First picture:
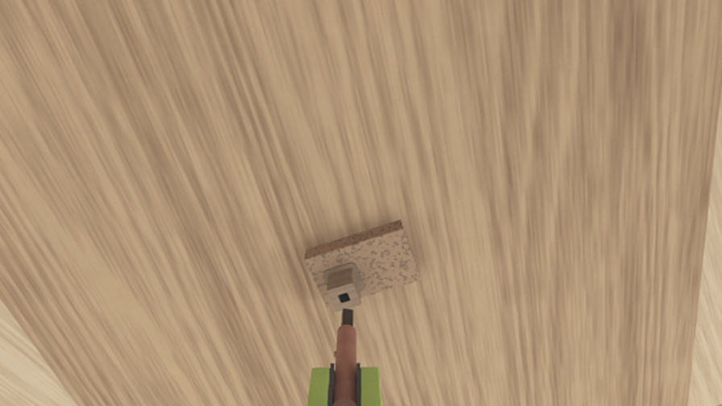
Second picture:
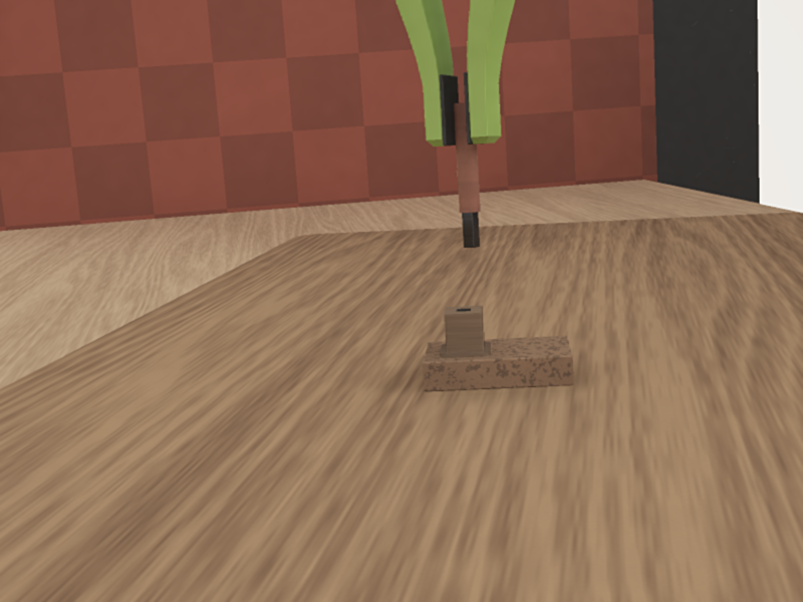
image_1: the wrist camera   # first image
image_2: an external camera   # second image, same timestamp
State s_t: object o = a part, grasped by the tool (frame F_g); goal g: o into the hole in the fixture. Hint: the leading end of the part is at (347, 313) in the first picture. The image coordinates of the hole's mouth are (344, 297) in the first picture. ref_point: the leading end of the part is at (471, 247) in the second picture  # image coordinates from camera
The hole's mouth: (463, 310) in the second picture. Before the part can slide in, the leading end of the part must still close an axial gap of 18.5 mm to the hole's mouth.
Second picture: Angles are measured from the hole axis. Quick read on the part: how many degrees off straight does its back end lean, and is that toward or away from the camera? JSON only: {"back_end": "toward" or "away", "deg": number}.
{"back_end": "away", "deg": 4}

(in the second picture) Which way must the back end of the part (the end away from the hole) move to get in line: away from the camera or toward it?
Toward it

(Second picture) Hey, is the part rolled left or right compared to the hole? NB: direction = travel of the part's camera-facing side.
Left

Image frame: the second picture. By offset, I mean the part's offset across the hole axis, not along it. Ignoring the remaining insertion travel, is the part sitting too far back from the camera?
Yes.

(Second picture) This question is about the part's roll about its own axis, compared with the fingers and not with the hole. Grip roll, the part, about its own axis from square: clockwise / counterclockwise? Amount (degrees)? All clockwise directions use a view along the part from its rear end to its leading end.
Can't tell exactly from this view: probably between 26° clockwise and 3° counterclockwise. I'd look again from closer, or from another side.
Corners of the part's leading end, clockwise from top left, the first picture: (342, 307), (353, 309), (351, 318), (341, 316)
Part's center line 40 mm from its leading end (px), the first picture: (345, 395)
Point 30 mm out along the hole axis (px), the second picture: (457, 213)
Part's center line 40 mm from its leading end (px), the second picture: (464, 116)
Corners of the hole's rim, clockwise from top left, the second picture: (456, 308), (470, 308), (470, 311), (456, 311)
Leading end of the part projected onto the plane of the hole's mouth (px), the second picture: (475, 305)
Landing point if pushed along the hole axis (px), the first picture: (347, 284)

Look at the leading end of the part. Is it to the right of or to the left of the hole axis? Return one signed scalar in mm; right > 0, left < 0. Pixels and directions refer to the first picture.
1.3
